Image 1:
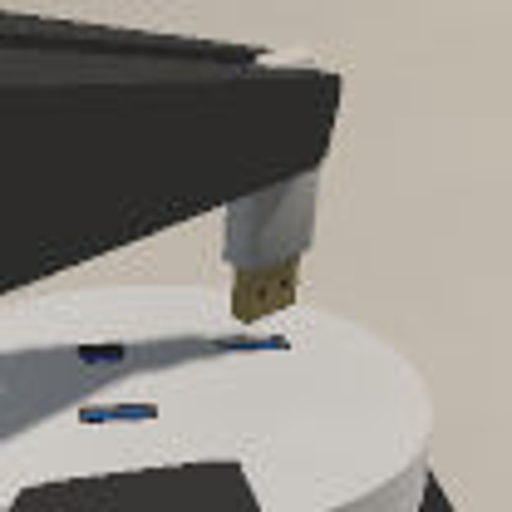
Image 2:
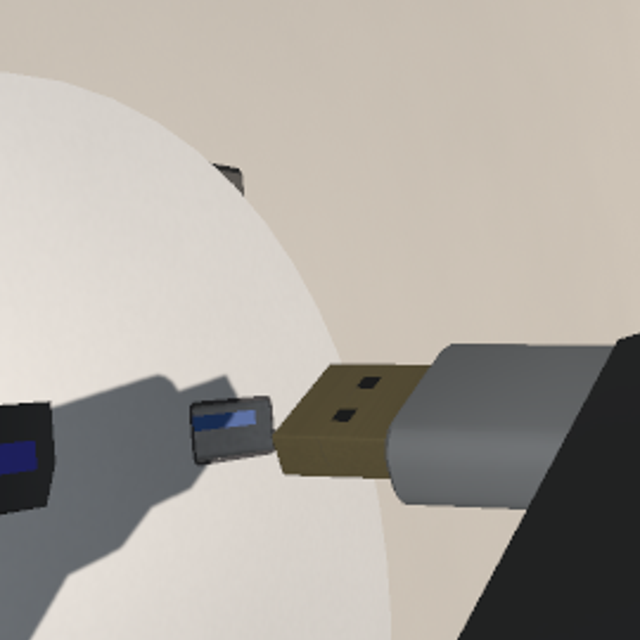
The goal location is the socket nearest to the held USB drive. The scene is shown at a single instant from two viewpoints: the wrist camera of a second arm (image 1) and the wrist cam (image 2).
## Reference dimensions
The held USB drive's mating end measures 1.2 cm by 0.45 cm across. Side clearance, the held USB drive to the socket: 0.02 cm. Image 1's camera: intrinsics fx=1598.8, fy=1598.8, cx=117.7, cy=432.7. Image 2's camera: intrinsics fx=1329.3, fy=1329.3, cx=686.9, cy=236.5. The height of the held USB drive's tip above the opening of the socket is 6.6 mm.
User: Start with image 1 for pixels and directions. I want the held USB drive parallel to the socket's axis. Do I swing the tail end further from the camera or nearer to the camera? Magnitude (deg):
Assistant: Further, 8 deg
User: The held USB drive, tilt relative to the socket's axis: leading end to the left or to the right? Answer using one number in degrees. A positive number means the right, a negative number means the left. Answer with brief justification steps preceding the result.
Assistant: Leading end at x=262, y=310
30 mm back along its center line: x=276, y=160
If it were straight, that would be at x=269, y=150
The difference has a component of 6.6 px to the right
At about 5.88 px/mm, that's 6.6 / 5.88 = 1.1 mm
Its tail end leans asin(1.1 / 30) = 2° that way, so its leading end points to the left
So: -2
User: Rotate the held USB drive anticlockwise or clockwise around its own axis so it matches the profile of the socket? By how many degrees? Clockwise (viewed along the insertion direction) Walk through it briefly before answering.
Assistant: Across its leading end, its midline runs from x=254, y=305 to x=271, y=315
Matched to the socket, that would run from x=260, y=303 to x=265, y=317
So it's rolled about 31° anticlockwise
So: Clockwise, 31 deg
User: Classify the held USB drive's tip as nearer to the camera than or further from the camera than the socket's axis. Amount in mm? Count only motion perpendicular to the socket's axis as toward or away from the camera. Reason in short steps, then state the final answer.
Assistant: Image 1: leading end at x=262, y=310, socket at x=252, y=344
Image 2: leading end at x=306, y=417, socket at x=234, y=429
Let g be the gap along the axis, d the offset away from image 1's camera, and s the offset to the right in image 1
s ≈ 1.5 mm
In image 1 it looks 6.2 mm out along the axis: 0.9 g + 0.43 d = 6.2
In image 2 it looks -0.2 mm across the axis (down is positive): -0.98 d + 0.22 s = -0.2
Solving: g = 6.6 mm, d = 0.5 mm
So: Further, 0.5 mm
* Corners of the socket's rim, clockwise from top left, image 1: x=216, y=340, x=283, y=336, x=288, y=347, x=221, y=351
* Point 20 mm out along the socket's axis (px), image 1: x=257, y=241
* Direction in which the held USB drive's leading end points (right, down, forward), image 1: [-0.02, 0.80, 0.60]
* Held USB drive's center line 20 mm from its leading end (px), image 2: x=508, y=422
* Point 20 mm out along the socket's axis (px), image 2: x=431, y=404
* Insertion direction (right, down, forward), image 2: [-0.96, 0.14, 0.24]
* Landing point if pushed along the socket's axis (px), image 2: x=244, y=425
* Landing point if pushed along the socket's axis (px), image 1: x=261, y=343
